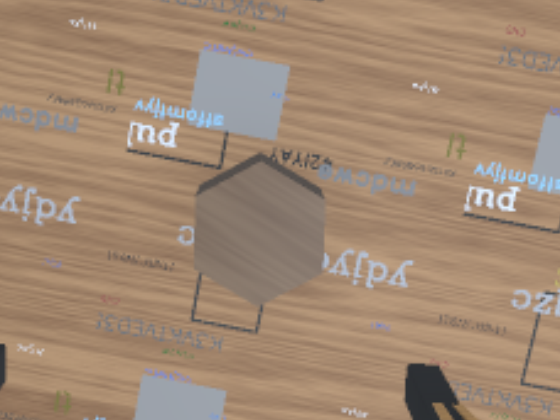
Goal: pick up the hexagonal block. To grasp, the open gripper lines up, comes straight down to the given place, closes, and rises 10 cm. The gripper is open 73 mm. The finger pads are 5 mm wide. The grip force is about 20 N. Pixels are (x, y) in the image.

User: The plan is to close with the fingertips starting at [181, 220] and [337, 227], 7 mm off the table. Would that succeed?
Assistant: Yes.
